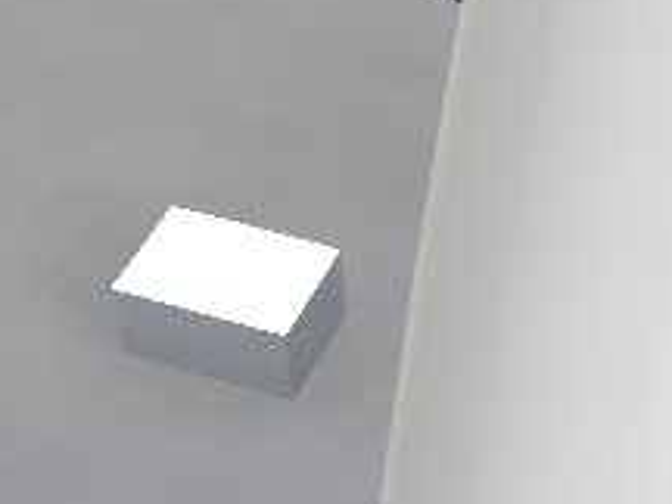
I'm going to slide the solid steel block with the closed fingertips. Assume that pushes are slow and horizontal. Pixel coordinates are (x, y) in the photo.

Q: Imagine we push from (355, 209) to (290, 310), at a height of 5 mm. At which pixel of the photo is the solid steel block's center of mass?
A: (231, 302)

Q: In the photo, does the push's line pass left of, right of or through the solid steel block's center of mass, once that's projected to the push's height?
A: Right of it

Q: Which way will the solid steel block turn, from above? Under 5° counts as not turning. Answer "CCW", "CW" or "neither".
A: CW
